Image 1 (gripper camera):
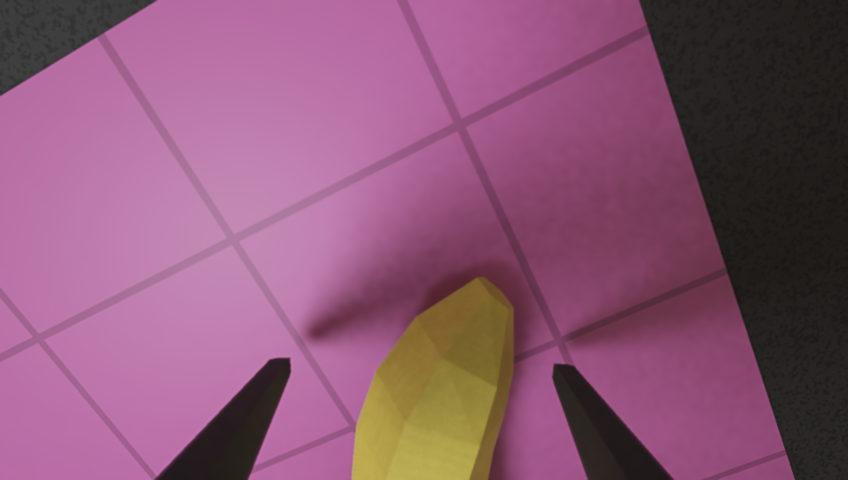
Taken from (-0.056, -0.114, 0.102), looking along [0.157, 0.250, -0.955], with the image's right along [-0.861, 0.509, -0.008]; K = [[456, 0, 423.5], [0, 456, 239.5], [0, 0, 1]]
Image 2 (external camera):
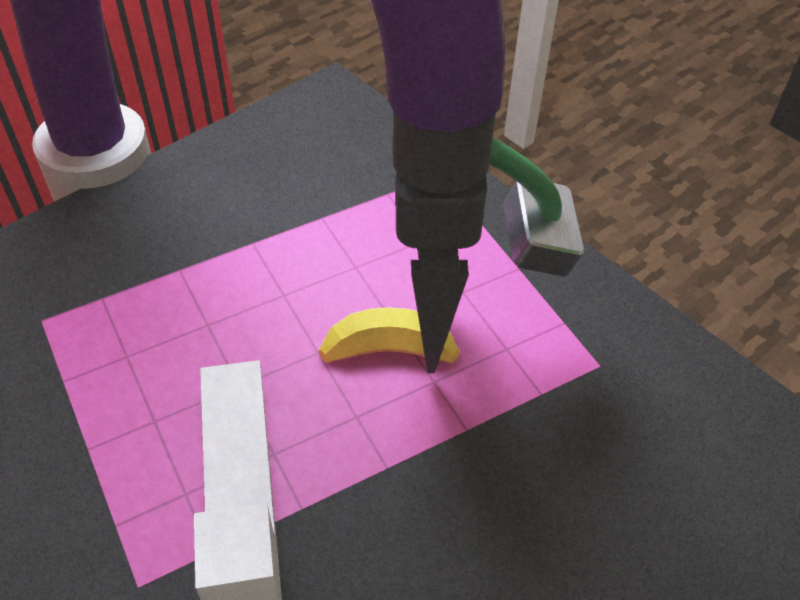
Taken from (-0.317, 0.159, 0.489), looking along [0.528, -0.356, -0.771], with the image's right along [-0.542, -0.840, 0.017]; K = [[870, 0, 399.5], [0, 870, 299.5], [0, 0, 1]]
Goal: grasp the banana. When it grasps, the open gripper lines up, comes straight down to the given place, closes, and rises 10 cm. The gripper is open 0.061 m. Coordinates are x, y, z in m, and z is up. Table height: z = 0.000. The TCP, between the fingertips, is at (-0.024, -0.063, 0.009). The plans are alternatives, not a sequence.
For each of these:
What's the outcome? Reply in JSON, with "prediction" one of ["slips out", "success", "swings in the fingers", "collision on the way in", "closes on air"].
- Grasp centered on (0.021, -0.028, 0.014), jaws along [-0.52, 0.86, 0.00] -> {"prediction": "collision on the way in"}
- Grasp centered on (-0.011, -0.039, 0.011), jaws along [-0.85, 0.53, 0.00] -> {"prediction": "success"}
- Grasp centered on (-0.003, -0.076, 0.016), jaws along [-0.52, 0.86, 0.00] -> {"prediction": "collision on the way in"}
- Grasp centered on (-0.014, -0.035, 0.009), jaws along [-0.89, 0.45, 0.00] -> {"prediction": "success"}
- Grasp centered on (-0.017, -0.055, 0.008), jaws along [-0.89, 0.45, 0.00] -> {"prediction": "success"}
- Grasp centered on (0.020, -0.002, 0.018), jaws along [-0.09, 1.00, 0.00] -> {"prediction": "closes on air"}
